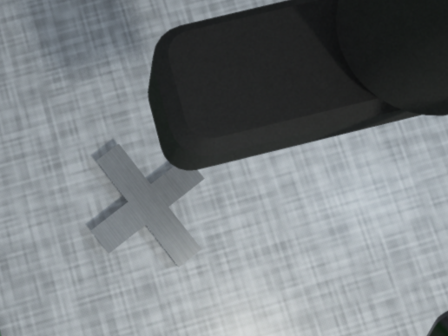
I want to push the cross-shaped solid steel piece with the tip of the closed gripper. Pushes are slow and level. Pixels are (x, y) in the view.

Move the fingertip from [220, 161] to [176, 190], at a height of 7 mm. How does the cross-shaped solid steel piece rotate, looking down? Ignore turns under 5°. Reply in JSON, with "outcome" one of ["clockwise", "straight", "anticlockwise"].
{"outcome": "straight"}

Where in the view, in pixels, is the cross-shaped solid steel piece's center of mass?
[148, 204]

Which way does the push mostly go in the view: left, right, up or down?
left
